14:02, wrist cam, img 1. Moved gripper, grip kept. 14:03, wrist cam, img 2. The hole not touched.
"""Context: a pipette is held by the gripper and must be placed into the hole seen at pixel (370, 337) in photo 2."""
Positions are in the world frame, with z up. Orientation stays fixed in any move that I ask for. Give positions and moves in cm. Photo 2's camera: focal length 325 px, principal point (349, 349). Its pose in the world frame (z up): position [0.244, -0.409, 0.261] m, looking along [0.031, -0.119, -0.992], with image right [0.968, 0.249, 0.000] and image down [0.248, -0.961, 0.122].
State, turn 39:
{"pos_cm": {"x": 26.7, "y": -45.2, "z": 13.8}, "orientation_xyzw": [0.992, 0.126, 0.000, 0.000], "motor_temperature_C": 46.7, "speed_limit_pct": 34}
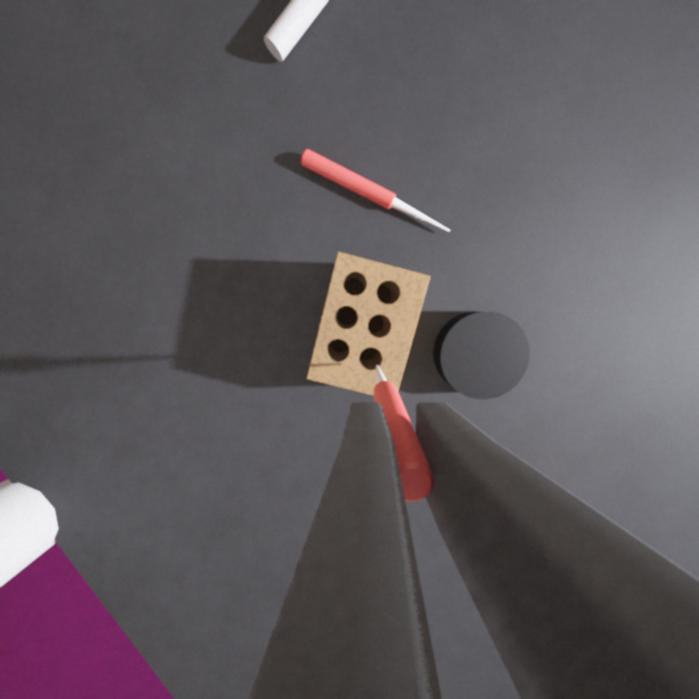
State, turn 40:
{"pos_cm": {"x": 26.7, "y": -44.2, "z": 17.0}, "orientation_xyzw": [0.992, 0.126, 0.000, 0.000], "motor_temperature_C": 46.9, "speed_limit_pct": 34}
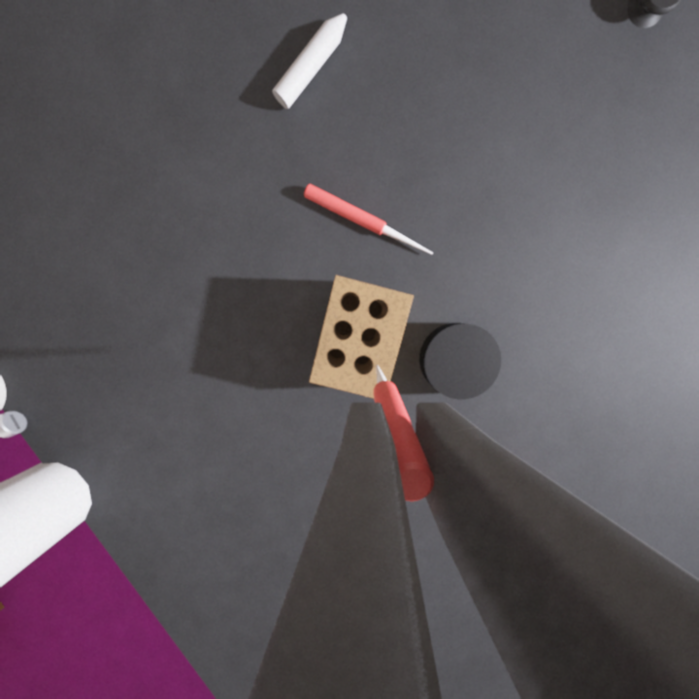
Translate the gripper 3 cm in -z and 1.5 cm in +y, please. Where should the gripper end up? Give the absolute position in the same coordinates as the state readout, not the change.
{"x": 26.7, "y": -42.7, "z": 14.0}

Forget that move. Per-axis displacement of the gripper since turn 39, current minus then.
{"x": 0.0, "y": 1.0, "z": 3.2}
